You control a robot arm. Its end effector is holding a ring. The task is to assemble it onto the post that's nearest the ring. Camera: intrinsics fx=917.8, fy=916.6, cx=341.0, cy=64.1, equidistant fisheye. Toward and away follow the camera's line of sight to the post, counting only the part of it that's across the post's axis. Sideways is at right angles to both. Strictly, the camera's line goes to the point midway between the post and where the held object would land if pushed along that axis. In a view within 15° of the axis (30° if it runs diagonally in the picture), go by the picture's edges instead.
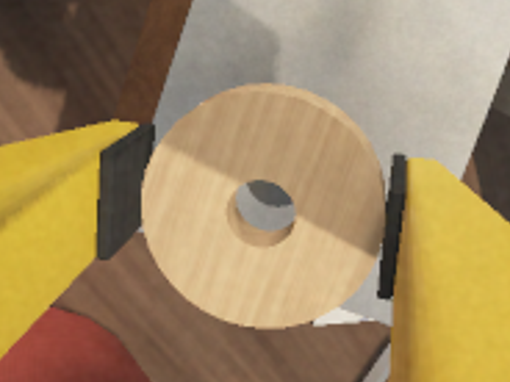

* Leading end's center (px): [268, 199]
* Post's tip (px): [276, 176]
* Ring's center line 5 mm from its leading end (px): [264, 207]
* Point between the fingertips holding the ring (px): [268, 186]
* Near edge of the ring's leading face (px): [326, 99]
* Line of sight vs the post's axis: 16.0°
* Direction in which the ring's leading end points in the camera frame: [0.06, -0.12, 0.99]
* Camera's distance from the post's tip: 14.3 cm
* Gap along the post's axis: 0.3 mm
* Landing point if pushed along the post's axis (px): [269, 198]
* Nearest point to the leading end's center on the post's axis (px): [276, 177]
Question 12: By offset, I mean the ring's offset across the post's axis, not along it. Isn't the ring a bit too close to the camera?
No
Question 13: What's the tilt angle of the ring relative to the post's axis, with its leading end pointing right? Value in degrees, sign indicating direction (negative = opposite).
-0.4
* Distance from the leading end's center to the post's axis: 3.8 mm
